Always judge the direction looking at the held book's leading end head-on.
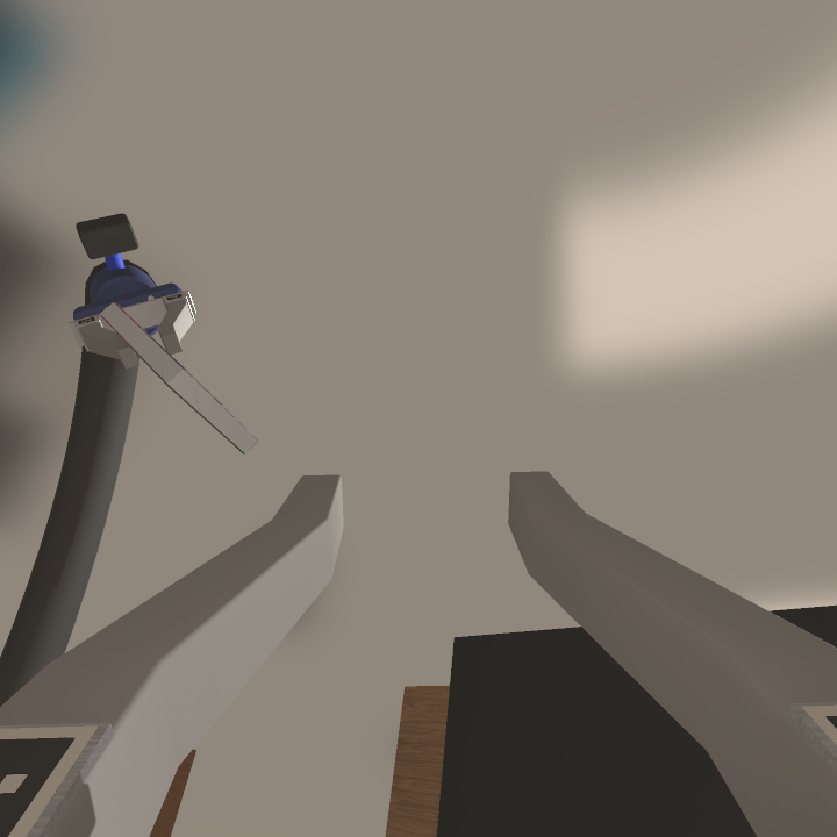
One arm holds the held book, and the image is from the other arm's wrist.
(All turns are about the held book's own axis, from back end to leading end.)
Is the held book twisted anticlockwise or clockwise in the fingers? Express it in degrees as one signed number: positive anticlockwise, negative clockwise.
22
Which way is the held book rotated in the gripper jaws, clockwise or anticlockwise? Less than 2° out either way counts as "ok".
Anticlockwise
